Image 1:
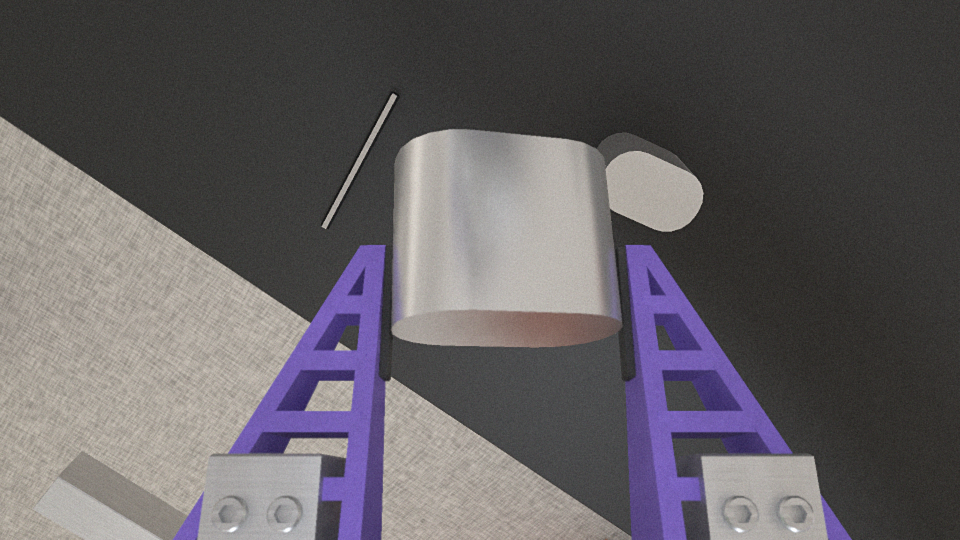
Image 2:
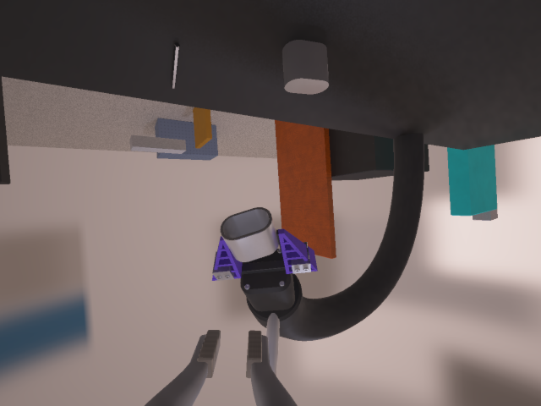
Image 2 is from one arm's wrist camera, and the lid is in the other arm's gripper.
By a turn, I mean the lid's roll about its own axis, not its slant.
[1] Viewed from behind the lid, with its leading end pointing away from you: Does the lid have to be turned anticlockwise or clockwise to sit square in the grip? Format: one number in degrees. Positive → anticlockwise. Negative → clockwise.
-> +12.7

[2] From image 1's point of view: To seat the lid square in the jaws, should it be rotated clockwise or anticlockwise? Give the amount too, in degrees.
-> 12.7° anticlockwise

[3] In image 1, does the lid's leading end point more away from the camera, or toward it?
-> Away

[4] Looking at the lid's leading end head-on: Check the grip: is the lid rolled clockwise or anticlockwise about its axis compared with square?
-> Anticlockwise

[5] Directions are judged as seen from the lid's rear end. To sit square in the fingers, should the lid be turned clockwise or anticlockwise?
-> Anticlockwise
